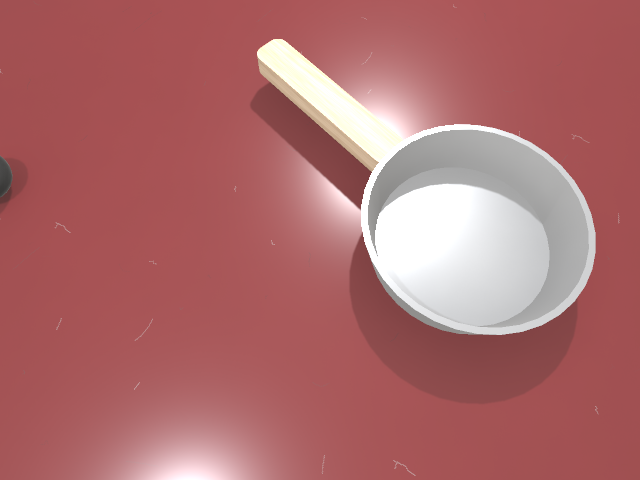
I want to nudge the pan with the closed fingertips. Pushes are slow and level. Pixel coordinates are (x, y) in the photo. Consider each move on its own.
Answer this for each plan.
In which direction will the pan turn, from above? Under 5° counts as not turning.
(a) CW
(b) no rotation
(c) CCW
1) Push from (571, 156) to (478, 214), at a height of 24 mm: a
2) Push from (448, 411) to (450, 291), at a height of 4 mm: b
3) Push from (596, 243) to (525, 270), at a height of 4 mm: a
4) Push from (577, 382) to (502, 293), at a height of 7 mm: b
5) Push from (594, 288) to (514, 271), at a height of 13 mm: a
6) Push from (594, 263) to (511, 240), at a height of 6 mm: b
